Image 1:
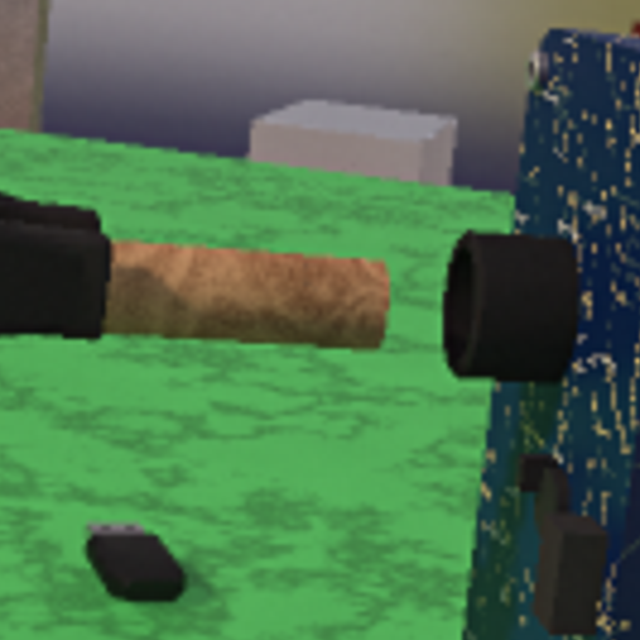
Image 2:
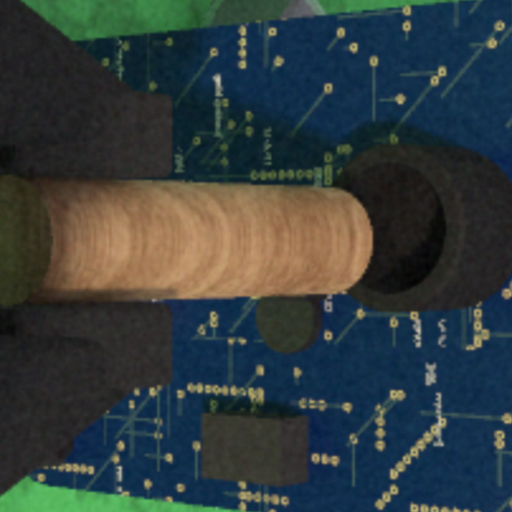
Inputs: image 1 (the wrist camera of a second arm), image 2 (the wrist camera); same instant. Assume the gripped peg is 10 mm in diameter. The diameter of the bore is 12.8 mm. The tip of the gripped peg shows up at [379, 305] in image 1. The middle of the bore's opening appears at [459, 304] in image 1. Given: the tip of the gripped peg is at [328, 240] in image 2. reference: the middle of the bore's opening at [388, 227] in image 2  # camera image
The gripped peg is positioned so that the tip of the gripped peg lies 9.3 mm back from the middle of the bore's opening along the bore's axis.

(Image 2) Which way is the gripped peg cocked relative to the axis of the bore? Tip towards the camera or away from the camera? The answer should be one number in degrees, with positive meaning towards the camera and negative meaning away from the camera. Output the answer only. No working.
0
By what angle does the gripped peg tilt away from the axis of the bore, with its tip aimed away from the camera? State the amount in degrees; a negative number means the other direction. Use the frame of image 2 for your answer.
0
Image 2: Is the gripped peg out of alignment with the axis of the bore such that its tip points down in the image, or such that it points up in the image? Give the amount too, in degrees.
0 degrees
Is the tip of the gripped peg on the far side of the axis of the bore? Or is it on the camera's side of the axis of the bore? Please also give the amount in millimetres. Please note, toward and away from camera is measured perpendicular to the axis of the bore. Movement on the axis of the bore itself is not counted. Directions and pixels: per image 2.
1 mm to the far side
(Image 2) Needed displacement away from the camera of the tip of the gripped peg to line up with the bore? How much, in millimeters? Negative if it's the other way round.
-1
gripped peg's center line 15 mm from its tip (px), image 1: [241, 296]
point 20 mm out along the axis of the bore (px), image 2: [263, 226]
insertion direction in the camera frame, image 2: [0.68, 0.00, 0.73]
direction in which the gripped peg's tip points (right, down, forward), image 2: [0.68, 0.00, 0.73]
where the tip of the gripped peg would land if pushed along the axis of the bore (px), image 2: [383, 240]
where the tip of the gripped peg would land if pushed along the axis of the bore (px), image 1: [461, 311]
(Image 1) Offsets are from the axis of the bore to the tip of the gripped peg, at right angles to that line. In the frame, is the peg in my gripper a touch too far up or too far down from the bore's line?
down
